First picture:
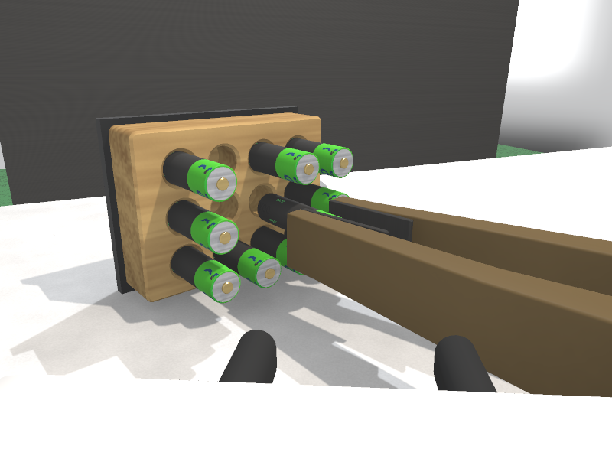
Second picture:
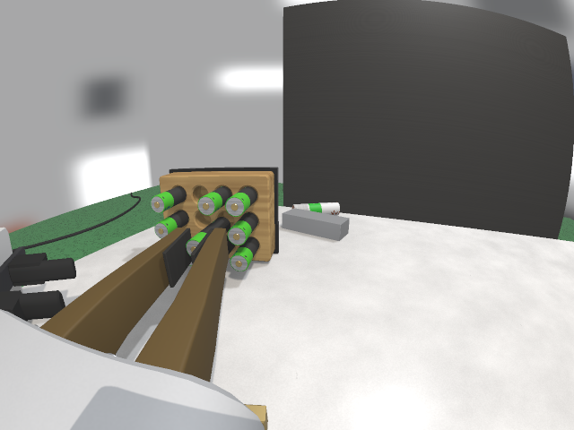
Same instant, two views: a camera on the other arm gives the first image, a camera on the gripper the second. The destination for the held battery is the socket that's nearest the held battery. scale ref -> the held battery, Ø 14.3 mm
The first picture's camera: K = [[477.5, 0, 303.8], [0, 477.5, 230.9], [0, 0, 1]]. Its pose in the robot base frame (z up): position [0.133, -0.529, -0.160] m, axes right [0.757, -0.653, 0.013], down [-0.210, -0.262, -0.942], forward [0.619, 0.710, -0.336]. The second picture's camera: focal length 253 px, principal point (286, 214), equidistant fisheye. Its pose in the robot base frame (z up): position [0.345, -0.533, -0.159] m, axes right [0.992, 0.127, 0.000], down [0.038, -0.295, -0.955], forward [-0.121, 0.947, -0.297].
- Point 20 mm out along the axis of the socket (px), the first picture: (288, 209)
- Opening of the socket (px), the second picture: (224, 220)
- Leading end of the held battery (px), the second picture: (222, 224)
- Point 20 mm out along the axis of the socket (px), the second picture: (215, 228)
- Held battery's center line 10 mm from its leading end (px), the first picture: (281, 211)

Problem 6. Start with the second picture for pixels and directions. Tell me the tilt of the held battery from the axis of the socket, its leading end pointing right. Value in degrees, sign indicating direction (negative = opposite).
2

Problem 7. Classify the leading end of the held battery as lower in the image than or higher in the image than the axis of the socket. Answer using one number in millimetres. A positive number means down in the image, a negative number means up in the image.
2.3
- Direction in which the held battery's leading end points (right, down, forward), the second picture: [0.15, -0.29, 0.94]
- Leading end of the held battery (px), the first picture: (268, 207)
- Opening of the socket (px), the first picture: (263, 200)
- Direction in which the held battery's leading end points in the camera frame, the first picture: [-0.63, -0.27, 0.73]
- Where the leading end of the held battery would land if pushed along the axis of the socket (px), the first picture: (263, 205)
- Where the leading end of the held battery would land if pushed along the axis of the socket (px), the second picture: (224, 223)
